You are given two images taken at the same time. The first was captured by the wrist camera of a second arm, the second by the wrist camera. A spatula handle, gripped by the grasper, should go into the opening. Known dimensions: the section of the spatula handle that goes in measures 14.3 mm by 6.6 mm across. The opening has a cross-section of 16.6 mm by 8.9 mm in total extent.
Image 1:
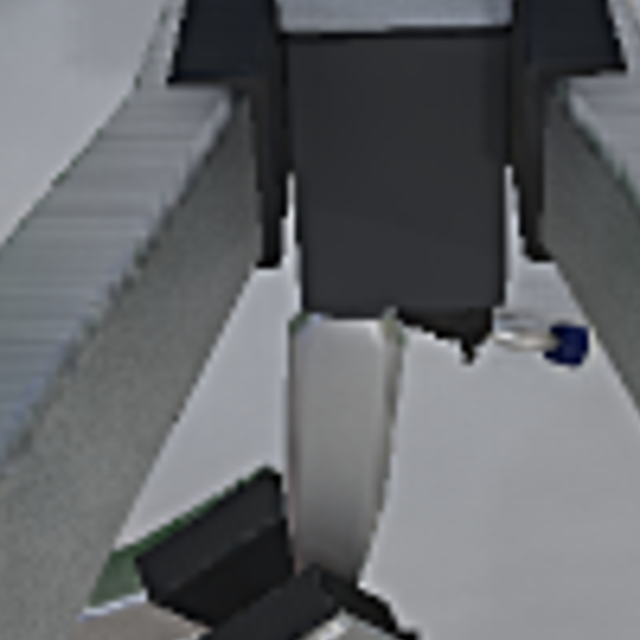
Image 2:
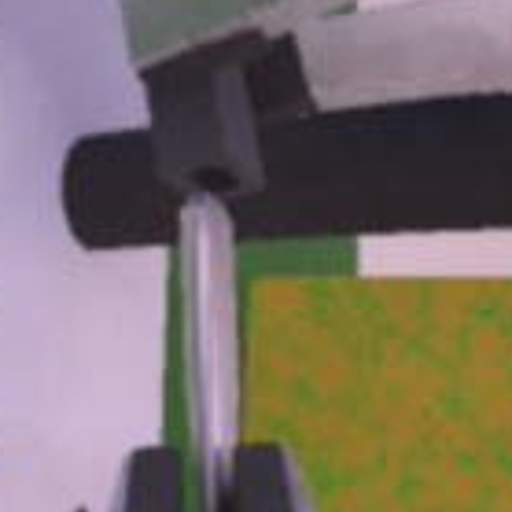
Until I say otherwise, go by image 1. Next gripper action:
Tilt the spatula handle's back end 5° right and 5° toward the camera, pivoting on its leading end. Twist it 3° clockwise, as seen from its back end. Move the spatula handle 6.5 mm right. Then push it straight in.
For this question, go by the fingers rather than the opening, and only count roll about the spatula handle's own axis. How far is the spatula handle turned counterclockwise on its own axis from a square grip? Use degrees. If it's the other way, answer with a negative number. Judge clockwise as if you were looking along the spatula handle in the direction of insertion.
26
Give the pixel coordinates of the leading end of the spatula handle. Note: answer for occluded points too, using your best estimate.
(348, 307)
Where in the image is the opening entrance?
(402, 266)
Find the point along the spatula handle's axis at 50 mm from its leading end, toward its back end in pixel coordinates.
(331, 538)
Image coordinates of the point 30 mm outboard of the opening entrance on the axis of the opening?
(407, 440)
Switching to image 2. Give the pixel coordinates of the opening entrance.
(213, 181)
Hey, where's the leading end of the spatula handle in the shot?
(206, 200)
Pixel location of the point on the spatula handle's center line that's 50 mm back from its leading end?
(215, 450)
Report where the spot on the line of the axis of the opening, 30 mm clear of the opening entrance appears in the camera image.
(237, 318)
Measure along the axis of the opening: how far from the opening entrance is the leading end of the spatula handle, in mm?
6.3 mm
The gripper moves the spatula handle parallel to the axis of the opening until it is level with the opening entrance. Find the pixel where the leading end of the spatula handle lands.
(201, 172)
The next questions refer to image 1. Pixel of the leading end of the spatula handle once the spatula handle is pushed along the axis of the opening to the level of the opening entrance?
(346, 267)
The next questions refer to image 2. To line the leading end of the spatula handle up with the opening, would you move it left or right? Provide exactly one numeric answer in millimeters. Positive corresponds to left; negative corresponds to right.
-2.2
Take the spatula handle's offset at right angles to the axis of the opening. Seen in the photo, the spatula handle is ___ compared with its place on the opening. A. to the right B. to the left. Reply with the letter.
B
